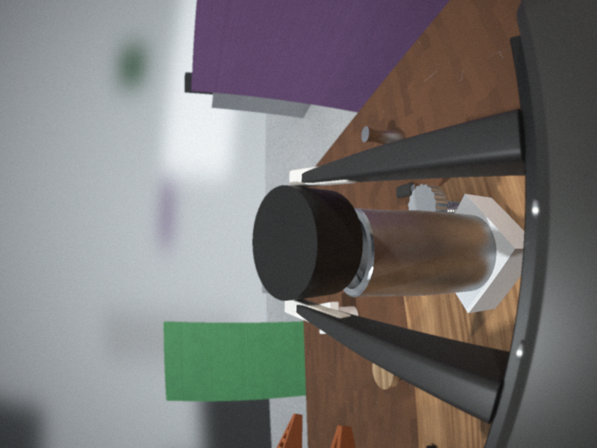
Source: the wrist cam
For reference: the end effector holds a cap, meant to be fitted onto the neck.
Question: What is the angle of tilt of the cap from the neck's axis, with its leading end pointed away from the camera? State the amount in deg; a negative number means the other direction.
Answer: 20.0
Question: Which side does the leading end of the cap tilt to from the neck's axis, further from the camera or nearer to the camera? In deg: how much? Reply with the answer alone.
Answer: 20.0° further
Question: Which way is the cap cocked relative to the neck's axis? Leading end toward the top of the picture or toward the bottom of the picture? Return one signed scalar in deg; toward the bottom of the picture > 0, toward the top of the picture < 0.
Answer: -2.3
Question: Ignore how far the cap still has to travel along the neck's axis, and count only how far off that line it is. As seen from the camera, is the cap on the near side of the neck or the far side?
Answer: near
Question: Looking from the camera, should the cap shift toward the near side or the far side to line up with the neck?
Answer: Far side
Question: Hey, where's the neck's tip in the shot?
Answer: x=350, y=252
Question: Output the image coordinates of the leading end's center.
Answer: x=324, y=242
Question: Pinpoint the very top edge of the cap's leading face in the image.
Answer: x=324, y=190
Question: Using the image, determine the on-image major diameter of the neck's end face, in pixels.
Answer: 85
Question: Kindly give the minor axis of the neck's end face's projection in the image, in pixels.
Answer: 37
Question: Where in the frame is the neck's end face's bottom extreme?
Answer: x=349, y=294
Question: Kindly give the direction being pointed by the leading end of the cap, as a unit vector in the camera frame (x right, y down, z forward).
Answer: [0.80, 0.02, 0.60]
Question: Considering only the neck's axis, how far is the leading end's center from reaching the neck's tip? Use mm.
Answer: 19 mm
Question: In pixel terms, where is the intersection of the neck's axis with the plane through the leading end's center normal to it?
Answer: x=321, y=251
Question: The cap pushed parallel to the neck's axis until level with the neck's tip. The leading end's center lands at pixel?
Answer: x=354, y=243
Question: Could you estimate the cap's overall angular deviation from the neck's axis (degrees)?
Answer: 20.1
